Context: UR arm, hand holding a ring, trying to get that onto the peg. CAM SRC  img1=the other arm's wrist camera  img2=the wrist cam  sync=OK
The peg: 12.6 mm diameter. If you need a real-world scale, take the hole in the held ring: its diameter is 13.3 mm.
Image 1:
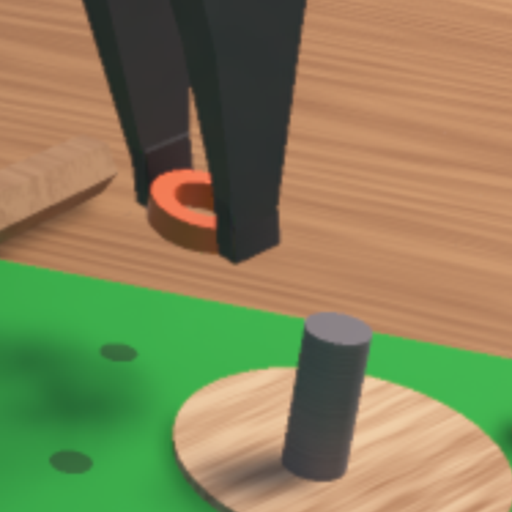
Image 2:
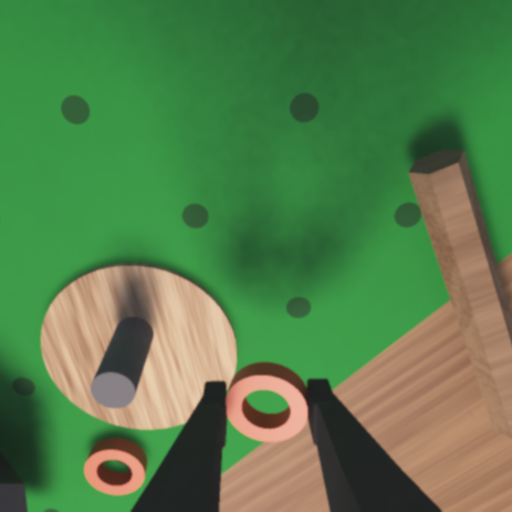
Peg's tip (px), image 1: (338, 328)
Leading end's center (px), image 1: (199, 224)
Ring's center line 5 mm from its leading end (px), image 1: (204, 203)
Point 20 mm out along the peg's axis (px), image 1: (356, 229)
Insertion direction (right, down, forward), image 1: [-0.13, 0.93, 0.34]
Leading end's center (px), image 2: (268, 394)
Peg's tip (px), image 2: (112, 390)
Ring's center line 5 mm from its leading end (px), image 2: (266, 406)
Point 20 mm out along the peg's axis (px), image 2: (92, 444)
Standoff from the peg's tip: 2 mm
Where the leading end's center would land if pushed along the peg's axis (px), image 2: (268, 390)
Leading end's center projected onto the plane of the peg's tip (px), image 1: (198, 232)

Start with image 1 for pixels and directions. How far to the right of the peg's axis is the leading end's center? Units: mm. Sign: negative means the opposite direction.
-29

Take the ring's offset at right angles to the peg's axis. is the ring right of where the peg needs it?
no

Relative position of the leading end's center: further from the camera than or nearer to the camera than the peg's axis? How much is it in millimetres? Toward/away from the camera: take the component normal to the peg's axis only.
Further, 32 mm

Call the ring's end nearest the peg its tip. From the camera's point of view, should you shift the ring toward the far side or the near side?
The near side

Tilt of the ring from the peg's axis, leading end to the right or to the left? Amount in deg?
Left, 5.0°

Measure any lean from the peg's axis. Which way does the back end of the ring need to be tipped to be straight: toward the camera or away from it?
The back end needs to be tipped away from the camera.

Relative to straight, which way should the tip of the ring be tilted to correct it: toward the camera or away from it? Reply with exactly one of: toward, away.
toward

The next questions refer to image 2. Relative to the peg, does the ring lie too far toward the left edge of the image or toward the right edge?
It lies too far toward the right edge.

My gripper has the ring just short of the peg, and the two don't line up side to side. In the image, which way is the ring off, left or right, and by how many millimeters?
Right, 43 mm
